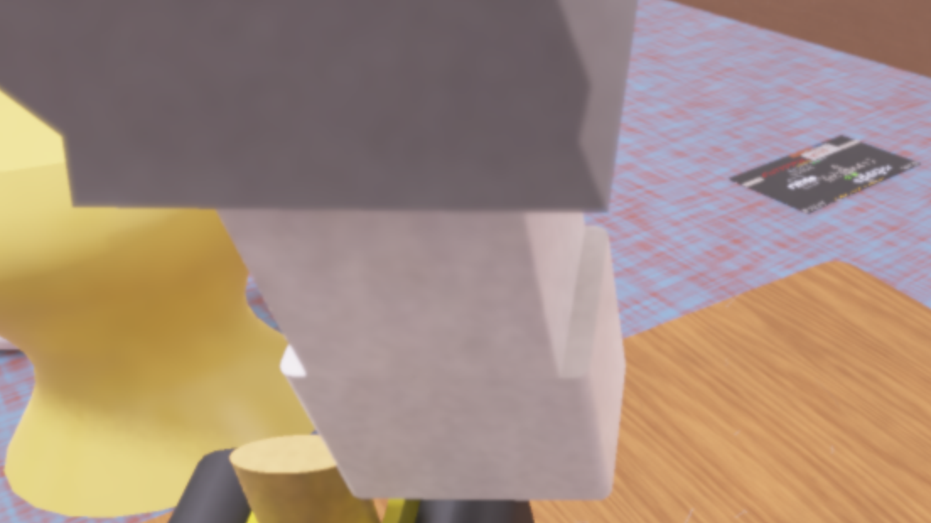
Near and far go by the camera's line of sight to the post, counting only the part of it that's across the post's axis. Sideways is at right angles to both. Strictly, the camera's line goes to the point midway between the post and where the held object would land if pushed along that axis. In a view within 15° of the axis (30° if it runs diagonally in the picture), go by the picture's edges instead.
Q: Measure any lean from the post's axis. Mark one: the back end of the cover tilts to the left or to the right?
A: left

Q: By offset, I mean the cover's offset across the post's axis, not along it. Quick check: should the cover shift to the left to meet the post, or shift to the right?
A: It should shift to the left.

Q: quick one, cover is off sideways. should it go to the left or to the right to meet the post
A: to the left

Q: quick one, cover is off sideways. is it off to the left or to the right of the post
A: to the right

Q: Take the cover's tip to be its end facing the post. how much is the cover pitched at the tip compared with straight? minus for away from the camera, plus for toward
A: -12°

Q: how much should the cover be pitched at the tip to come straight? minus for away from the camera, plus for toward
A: +12°
